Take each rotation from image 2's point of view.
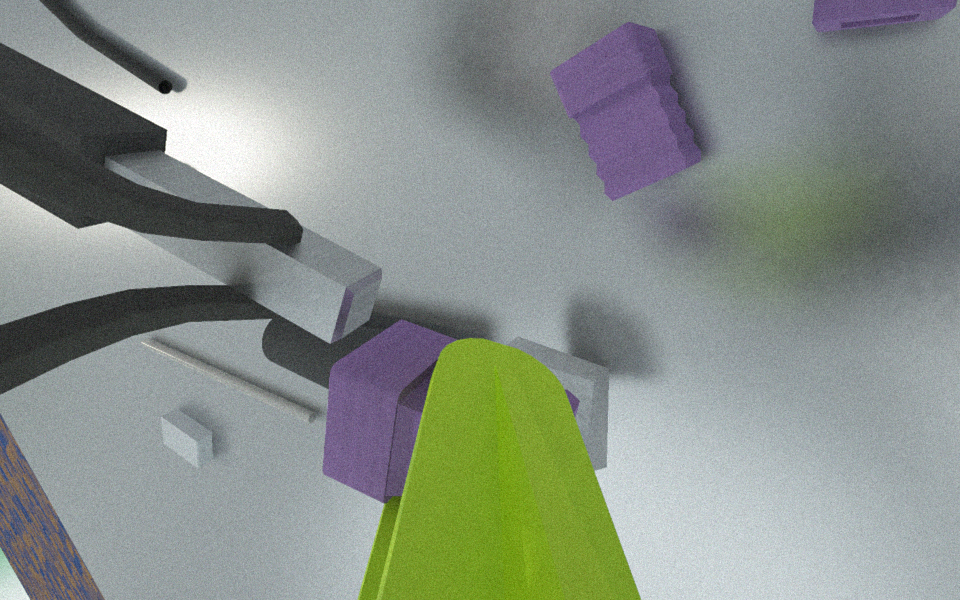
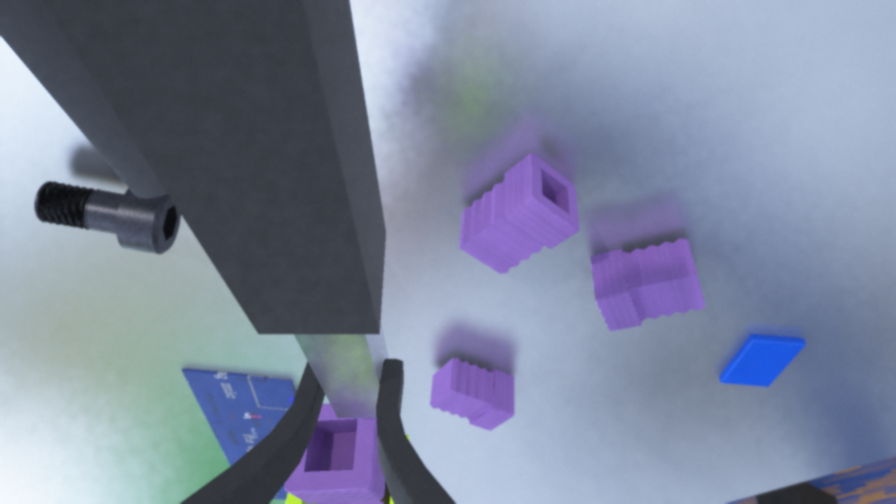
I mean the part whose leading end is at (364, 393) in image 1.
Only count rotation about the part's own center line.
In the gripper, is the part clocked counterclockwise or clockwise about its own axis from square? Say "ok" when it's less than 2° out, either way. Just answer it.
ok
